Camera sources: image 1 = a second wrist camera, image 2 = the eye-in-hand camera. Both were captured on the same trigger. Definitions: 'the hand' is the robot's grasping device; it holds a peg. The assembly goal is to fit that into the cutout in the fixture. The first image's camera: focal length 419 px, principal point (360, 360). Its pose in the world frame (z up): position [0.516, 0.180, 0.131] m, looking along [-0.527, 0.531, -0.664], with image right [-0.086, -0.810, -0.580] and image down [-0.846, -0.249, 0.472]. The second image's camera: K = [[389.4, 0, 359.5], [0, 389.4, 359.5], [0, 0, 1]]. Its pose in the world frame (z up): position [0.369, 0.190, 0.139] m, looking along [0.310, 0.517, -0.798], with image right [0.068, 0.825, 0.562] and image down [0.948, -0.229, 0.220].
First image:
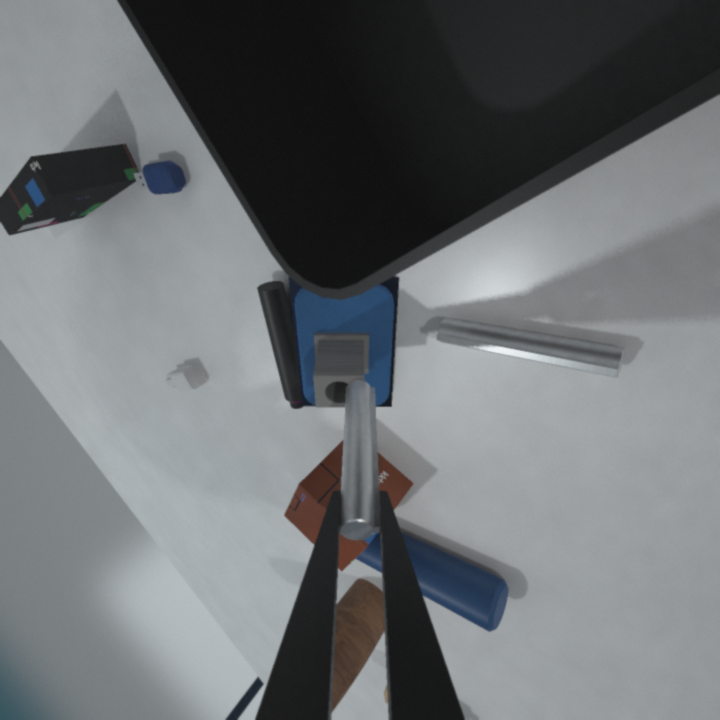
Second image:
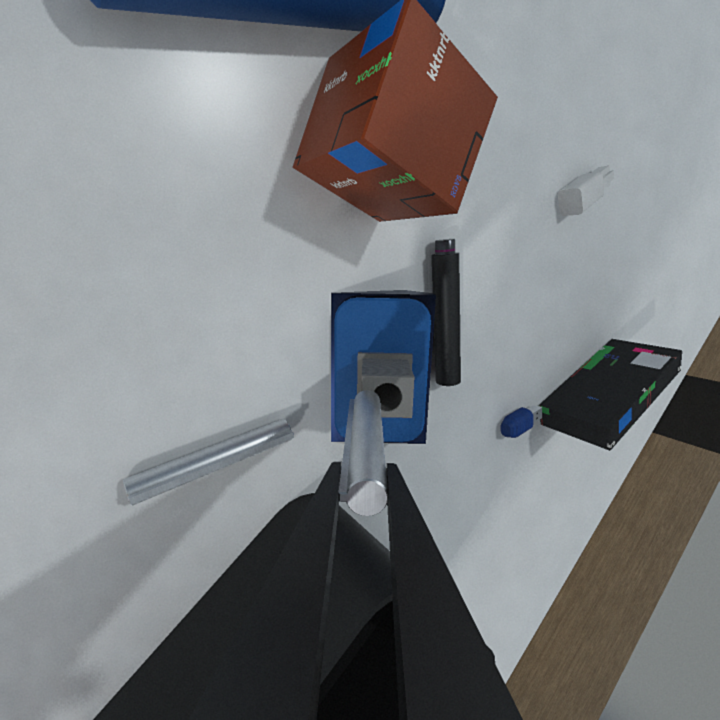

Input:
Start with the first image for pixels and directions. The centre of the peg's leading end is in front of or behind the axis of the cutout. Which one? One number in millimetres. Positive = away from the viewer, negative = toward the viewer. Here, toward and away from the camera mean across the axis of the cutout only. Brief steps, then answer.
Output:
The first image: tip at (358, 389), cutout at (339, 392)
The second image: tip at (367, 402), cutout at (387, 397)
Let g be the gap along the axis, d the offset away from the first image's camera, and s the offset to the right in the first image
s ≈ 7.0 mm
In the first image it looks -1.8 mm out along the axis: 0.64 g + 0.77 d - 0.03 s = -1.8
In the second image it looks 0.7 mm out along the axis: 0.35 g - 0.92 d - 0.2 s = 0.7
Solving: g = 0.2 mm, d = -2.2 mm
Answer: -2.2
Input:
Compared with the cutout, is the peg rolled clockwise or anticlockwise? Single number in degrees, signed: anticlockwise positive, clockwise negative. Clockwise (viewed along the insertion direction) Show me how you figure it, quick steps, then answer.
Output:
Across its tip, its midline runs from (343, 389) to (372, 389)
Matched to the cutout, that would run from (343, 389) to (372, 389)
So it's rolled about 0°
Answer: 0
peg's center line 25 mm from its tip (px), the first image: (357, 438)
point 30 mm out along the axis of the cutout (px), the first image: (335, 454)
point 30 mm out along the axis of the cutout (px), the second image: (392, 434)
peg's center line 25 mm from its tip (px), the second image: (367, 432)
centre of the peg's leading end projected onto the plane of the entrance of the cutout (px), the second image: (367, 401)
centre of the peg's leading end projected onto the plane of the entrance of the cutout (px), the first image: (358, 388)
